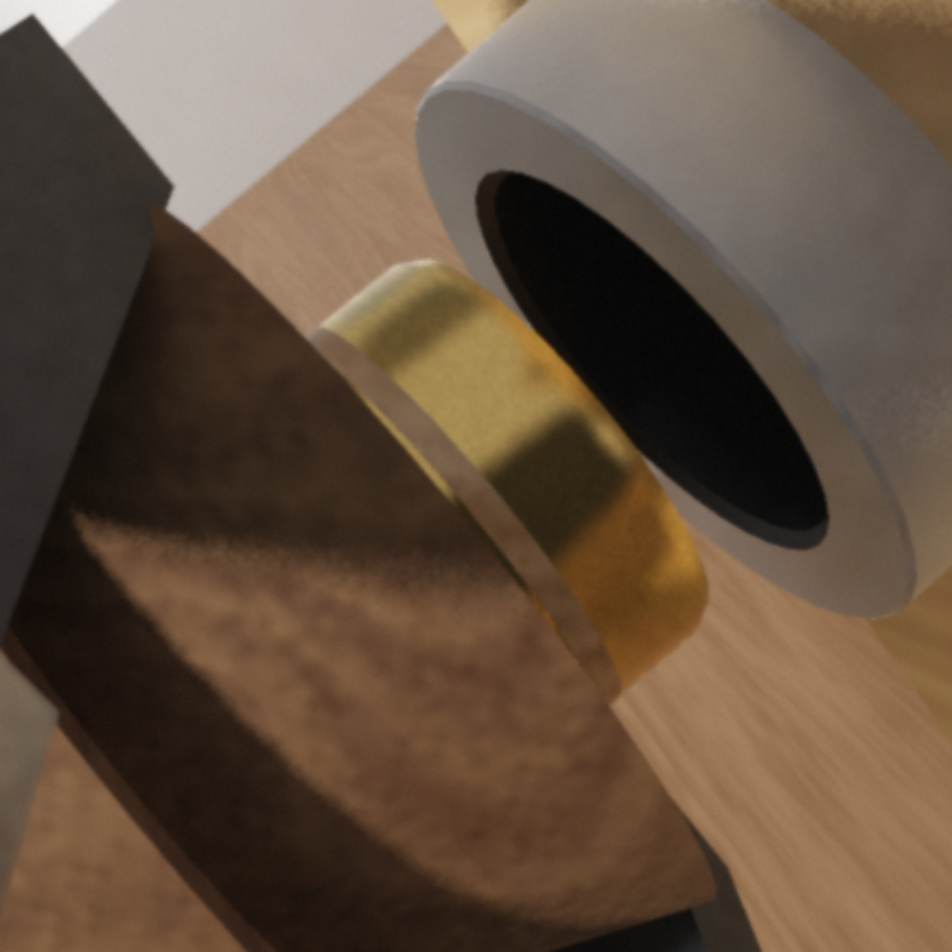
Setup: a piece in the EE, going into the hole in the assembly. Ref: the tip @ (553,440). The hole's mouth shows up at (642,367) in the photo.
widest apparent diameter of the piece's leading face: 447 px
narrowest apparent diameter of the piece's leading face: 103 px
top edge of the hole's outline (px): (486,196)
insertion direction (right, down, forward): [0.74, -0.67, 0.05]
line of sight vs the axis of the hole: 74 deg
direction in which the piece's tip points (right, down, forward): [0.77, -0.63, 0.06]
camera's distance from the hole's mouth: 11.2 cm
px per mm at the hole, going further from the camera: 4.1
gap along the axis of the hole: 9.6 mm
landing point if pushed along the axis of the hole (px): (659,345)
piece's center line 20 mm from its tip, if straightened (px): (332,639)
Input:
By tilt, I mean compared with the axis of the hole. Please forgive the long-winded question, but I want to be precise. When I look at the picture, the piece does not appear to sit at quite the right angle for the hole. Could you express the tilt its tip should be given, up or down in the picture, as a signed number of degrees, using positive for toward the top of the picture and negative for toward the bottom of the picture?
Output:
+3°
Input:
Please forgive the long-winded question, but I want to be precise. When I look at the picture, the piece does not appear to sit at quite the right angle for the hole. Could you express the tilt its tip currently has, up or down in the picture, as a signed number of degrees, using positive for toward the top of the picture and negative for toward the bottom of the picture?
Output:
-3°
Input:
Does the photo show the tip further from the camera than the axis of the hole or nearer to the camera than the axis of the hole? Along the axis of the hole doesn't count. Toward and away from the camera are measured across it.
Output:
nearer
